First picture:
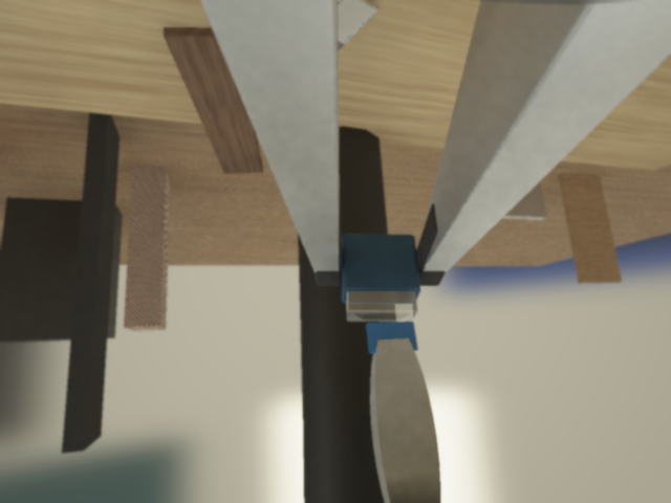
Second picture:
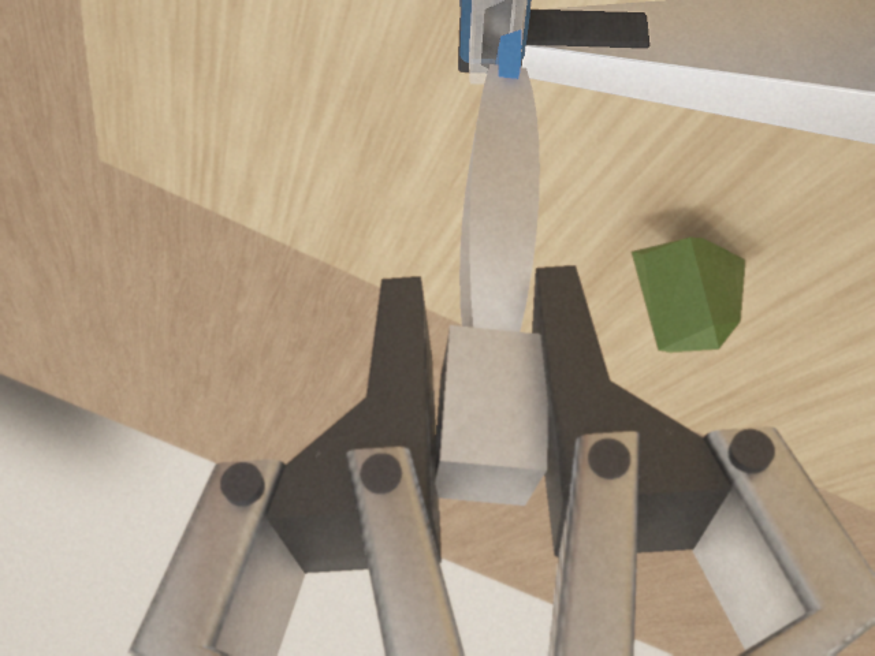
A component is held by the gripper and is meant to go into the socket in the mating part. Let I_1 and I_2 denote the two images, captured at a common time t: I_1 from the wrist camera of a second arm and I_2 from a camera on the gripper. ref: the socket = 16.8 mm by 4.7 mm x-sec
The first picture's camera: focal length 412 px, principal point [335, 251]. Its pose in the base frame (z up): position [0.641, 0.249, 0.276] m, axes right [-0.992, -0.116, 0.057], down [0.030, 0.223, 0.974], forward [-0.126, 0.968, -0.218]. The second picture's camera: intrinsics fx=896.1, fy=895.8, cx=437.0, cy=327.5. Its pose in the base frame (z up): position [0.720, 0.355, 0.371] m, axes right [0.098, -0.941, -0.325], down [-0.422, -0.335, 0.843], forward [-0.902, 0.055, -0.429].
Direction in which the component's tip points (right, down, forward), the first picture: [-0.07, -0.88, 0.46]
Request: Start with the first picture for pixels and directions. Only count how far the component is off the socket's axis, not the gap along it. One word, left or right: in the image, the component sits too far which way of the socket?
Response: right
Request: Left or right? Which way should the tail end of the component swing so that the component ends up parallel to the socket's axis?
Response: Left
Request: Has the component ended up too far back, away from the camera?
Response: No
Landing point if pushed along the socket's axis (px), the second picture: [505, 47]
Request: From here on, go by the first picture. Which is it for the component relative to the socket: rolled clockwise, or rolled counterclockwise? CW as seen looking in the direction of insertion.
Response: Clockwise
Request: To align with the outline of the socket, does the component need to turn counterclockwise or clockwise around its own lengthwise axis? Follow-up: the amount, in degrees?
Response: 4 degrees counterclockwise
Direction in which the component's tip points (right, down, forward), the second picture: [0.07, -0.89, 0.45]
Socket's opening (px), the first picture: [381, 316]
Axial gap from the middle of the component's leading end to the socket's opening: 3 mm
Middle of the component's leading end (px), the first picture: [388, 323]
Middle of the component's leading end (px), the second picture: [505, 59]
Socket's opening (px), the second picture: [497, 38]
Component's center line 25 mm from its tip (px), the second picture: [499, 190]
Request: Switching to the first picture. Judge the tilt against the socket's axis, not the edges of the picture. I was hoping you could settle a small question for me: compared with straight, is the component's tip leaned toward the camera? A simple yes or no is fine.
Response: Yes
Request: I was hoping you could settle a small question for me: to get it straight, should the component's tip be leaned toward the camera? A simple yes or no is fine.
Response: No
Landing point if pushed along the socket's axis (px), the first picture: [388, 315]
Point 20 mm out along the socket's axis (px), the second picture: [501, 134]
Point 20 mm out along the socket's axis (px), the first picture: [385, 387]
